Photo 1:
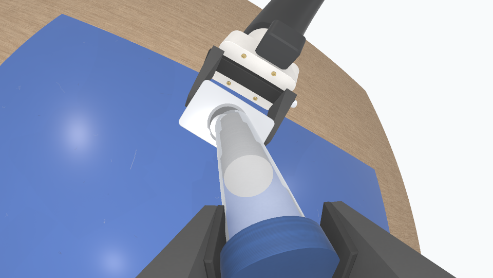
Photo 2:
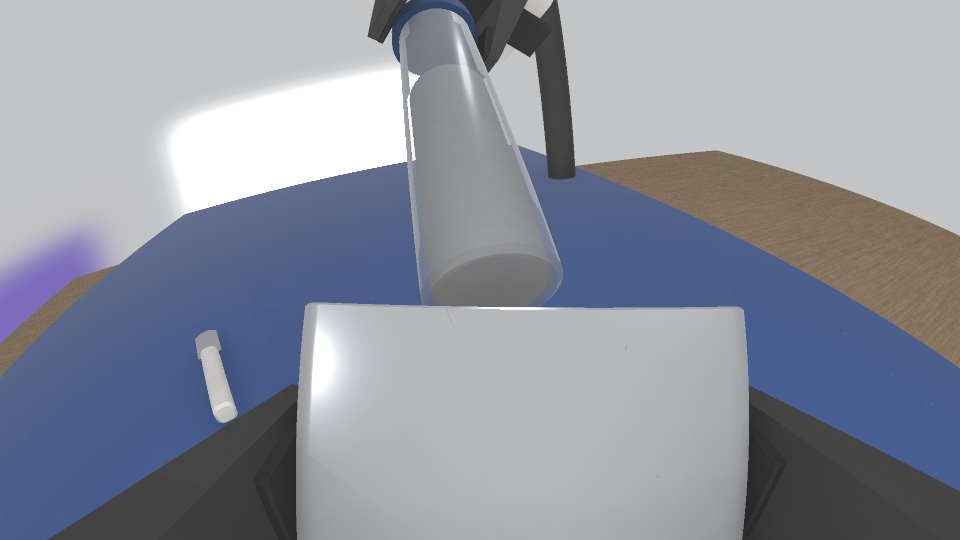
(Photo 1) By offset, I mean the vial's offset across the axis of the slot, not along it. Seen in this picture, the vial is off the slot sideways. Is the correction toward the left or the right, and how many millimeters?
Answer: Toward the left, 3.3 mm

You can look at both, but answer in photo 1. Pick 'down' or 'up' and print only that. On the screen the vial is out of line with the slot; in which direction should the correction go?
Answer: up

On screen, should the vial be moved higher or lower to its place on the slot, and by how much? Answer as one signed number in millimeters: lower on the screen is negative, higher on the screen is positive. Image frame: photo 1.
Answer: +2.7 mm

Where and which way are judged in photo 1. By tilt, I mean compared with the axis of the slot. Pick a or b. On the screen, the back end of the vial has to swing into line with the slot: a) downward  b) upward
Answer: b
